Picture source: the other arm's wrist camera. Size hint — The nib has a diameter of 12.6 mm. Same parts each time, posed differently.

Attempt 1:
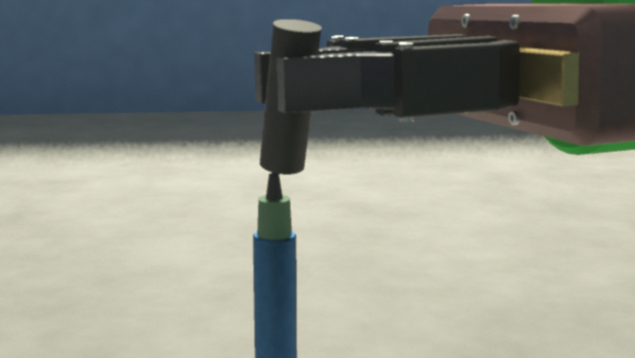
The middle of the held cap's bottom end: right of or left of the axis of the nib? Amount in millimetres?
Right, 3 mm
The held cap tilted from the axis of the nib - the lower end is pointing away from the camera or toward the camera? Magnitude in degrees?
Away, 9 deg
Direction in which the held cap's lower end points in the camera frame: [-0.10, 0.93, 0.36]

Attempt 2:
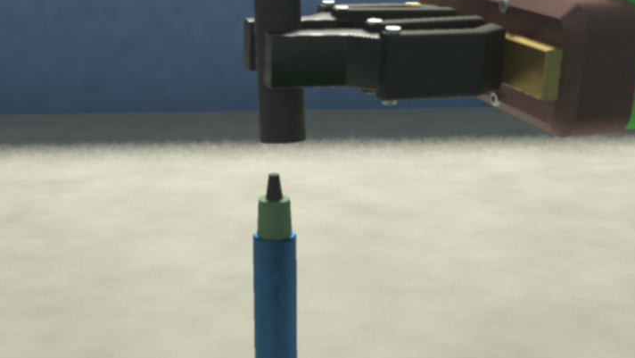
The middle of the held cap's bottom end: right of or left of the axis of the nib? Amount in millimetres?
Right, 3 mm
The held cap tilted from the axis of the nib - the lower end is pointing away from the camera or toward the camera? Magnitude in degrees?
Toward, 6 deg
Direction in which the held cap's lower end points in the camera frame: [0.04, 0.99, 0.11]

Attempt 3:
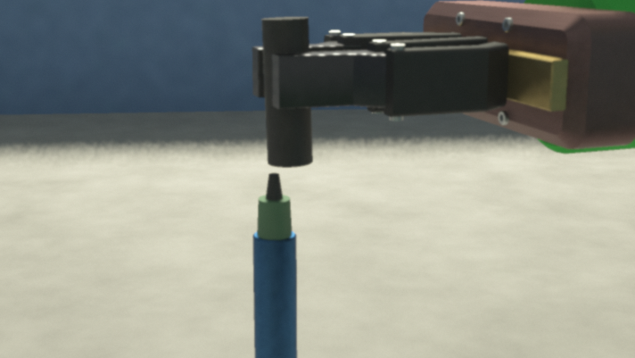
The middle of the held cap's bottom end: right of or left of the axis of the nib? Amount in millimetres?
Right, 6 mm
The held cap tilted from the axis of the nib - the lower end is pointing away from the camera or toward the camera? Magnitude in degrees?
Toward, 1 deg
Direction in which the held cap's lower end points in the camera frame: [0.04, 0.98, 0.19]

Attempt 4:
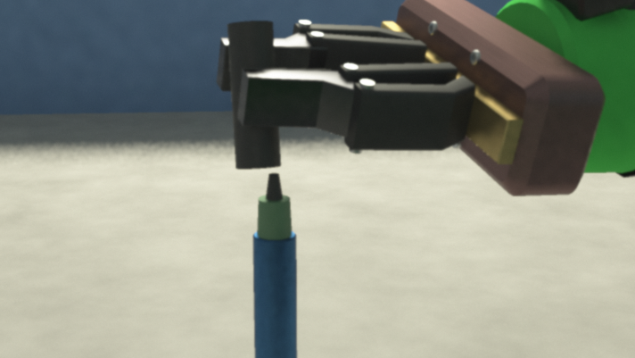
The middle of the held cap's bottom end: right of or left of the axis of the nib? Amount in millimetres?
Left, 5 mm
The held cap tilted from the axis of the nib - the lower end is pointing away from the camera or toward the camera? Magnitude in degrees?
Toward, 10 deg
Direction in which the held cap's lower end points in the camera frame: [0.06, 1.00, 0.03]

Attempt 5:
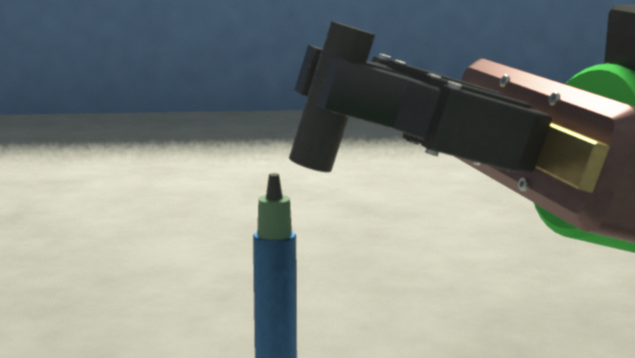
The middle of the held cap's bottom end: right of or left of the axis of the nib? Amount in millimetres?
Right, 13 mm
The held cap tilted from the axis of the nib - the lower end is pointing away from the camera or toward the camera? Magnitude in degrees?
Toward, 2 deg
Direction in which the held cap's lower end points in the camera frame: [-0.29, 0.94, 0.17]

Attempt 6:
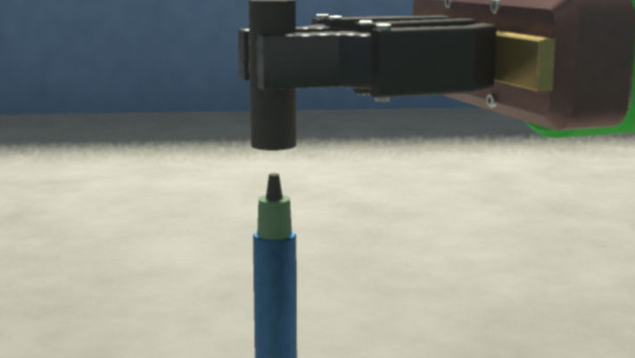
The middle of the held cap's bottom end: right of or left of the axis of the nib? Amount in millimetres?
0 mm
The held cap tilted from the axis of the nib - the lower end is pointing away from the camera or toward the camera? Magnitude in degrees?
0 deg
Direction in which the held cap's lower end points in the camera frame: [0.01, 0.98, 0.21]

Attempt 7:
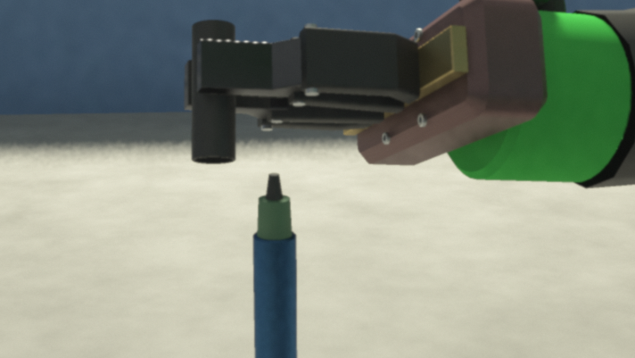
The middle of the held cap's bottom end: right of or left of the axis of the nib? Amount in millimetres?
Left, 21 mm
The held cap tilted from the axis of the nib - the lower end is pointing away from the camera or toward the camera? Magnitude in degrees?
Toward, 23 deg
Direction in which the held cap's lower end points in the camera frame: [0.02, 0.98, -0.19]

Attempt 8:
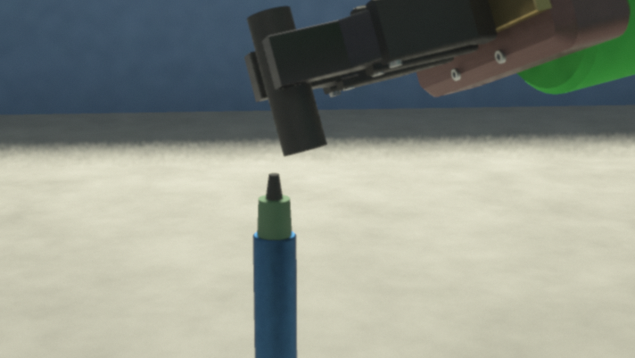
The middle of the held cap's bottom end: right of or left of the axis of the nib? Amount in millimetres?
Right, 11 mm
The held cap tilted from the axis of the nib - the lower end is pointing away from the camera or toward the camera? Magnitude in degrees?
Toward, 14 deg
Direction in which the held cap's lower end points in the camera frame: [0.26, 0.97, -0.04]
